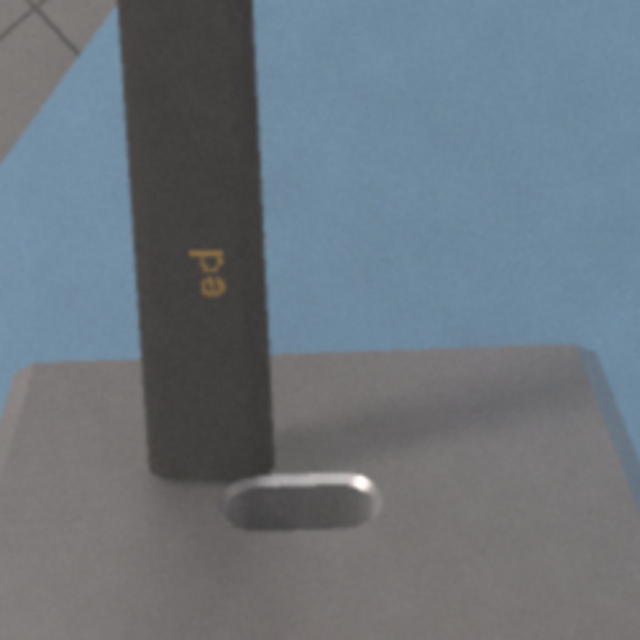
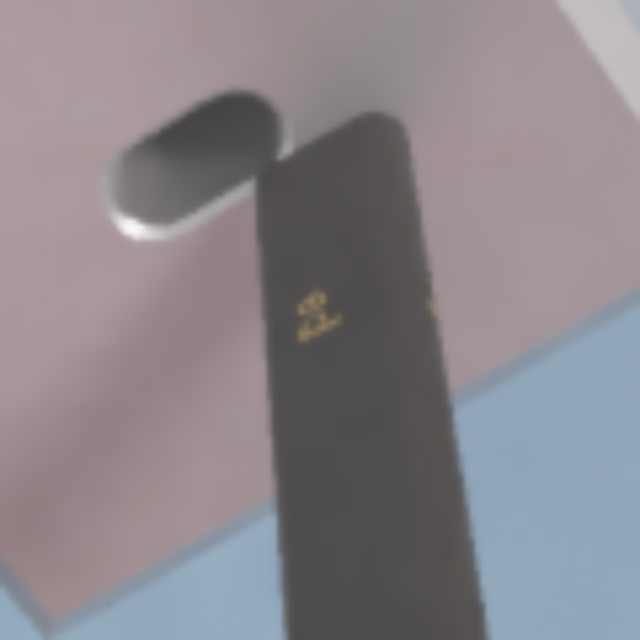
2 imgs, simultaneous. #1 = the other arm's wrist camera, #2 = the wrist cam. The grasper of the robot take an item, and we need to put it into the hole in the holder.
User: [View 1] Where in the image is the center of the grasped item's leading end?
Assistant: [211, 467]

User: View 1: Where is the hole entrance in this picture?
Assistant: [299, 501]

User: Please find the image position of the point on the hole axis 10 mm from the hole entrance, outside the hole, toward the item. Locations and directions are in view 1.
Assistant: [294, 367]

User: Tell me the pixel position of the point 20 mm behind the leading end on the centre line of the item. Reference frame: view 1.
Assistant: [195, 188]

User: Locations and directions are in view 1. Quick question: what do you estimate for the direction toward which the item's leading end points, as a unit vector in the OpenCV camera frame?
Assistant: [0.04, 0.98, 0.21]

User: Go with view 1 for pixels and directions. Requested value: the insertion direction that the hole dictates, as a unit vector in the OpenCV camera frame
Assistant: [0.04, 0.96, 0.29]

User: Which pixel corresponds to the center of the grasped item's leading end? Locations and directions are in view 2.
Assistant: [331, 163]

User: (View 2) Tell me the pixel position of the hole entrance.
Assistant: [195, 164]

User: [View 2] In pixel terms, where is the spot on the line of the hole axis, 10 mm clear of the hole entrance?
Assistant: [188, 263]

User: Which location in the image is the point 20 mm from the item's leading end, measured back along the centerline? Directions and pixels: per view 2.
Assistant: [358, 400]

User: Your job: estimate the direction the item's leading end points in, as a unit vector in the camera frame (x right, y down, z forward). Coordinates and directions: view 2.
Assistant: [-0.06, -0.37, 0.93]

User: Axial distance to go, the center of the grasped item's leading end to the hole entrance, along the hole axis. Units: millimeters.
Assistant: 0.3 mm

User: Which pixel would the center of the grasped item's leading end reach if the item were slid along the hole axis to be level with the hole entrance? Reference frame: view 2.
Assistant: [331, 160]

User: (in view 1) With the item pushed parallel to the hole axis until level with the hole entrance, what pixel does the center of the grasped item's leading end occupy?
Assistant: [212, 471]

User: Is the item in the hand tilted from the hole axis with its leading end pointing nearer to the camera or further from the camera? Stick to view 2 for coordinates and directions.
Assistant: Nearer

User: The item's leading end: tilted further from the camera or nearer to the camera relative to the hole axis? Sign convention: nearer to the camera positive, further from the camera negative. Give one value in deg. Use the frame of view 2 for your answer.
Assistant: 4

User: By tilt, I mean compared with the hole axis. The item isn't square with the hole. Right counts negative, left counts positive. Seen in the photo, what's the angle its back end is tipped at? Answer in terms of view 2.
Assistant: -3°

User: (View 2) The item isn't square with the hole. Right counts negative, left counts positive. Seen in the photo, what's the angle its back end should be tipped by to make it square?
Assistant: 3°

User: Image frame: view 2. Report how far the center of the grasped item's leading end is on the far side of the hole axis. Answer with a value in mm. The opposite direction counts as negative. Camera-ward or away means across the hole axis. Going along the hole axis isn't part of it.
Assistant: -0.4

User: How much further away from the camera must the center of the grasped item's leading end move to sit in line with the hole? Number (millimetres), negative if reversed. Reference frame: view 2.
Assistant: 0.4

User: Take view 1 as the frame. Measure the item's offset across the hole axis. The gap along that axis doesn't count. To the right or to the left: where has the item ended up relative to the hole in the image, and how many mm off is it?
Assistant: To the left, 5.8 mm

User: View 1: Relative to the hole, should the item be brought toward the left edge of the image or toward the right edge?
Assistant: It should be brought toward the right edge.
